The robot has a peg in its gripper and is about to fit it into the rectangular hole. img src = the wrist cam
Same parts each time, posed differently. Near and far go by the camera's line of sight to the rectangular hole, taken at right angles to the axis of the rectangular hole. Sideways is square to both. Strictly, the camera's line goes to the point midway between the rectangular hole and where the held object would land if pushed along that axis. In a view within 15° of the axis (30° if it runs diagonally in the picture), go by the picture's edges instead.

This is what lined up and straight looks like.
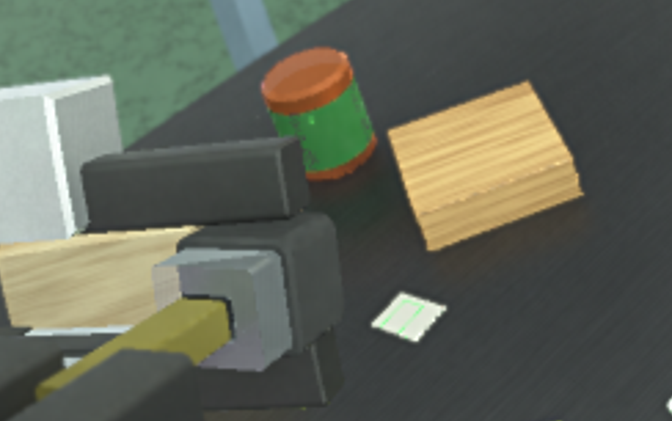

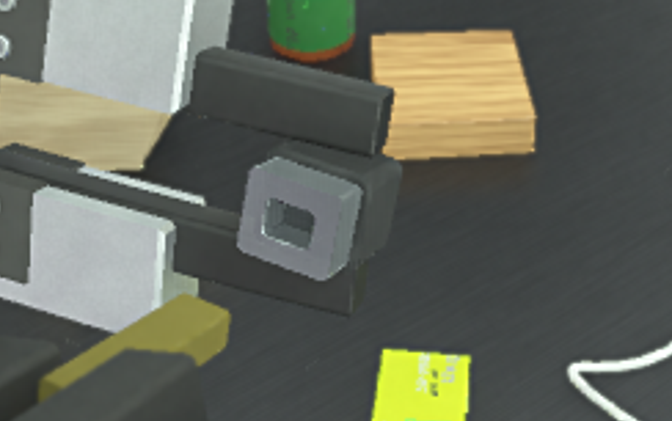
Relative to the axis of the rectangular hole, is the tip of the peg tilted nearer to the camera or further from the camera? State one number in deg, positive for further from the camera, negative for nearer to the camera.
-2
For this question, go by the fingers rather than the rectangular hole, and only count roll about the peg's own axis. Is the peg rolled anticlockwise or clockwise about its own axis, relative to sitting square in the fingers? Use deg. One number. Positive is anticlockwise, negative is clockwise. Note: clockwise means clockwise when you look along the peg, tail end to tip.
-18
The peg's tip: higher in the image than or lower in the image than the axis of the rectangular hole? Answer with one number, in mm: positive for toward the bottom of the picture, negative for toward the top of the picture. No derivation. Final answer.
4.5

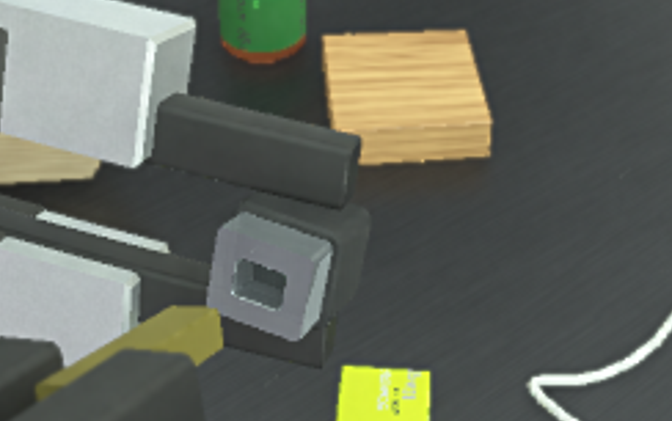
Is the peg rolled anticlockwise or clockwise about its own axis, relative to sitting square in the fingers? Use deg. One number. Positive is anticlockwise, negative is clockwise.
0
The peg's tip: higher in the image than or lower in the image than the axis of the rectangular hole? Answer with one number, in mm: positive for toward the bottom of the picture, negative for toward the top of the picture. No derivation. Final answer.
-1.1

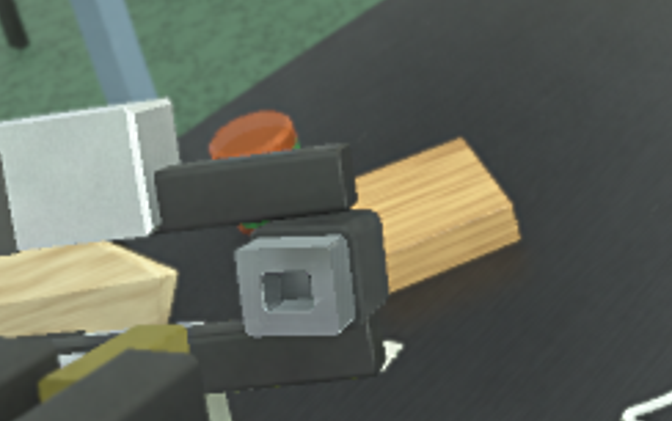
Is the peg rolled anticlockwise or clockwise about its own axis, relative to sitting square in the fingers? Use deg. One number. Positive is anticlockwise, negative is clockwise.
1
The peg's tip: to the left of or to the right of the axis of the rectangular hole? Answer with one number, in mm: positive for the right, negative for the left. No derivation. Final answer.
-8.1

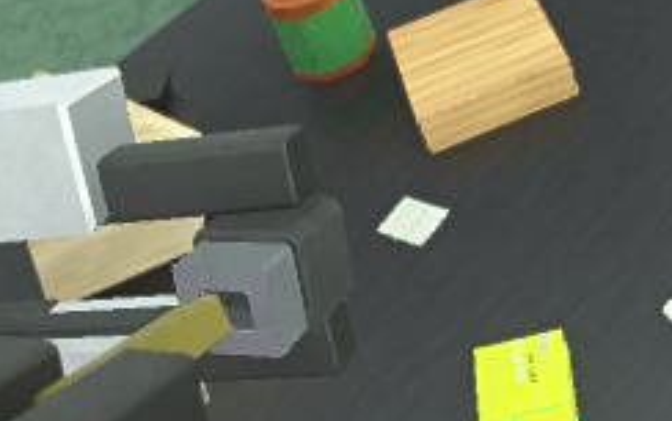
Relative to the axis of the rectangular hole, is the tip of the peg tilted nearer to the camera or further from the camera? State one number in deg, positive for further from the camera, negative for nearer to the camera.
5
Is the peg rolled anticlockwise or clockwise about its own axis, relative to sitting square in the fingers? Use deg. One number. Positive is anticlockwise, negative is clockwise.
19
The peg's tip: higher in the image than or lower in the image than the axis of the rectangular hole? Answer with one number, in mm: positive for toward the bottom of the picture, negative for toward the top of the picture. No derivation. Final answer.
-1.3

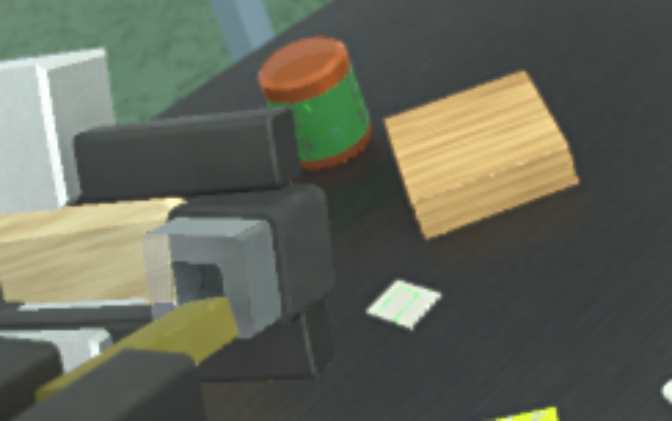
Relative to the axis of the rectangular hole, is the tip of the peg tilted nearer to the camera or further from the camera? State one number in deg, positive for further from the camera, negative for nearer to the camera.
-2
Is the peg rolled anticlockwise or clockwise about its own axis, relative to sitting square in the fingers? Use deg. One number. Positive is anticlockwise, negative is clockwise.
11
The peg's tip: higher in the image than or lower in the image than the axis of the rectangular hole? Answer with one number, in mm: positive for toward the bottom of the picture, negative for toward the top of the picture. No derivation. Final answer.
4.7

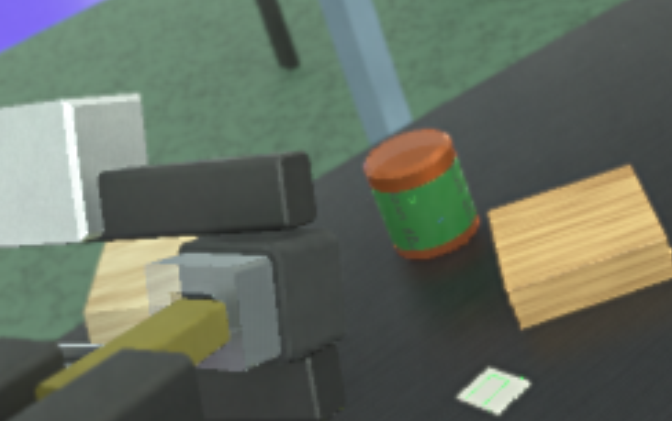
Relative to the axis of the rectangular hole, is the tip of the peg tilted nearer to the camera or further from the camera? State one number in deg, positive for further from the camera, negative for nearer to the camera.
5
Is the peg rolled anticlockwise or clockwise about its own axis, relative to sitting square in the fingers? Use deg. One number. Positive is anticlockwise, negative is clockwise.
0
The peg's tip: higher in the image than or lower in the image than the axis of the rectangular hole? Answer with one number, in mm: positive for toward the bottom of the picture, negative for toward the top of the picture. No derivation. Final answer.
0.9

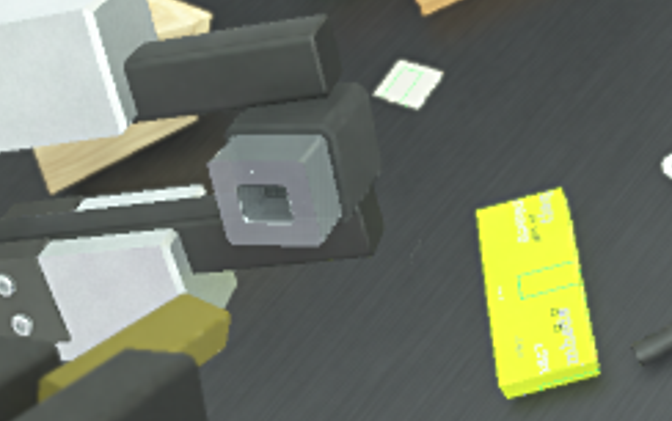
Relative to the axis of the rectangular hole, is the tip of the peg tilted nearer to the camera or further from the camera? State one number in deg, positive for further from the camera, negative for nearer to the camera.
10
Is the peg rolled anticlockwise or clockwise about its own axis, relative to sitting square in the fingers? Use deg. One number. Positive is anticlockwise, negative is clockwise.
-20
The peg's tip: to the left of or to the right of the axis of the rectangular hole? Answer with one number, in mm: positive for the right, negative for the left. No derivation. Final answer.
2.7
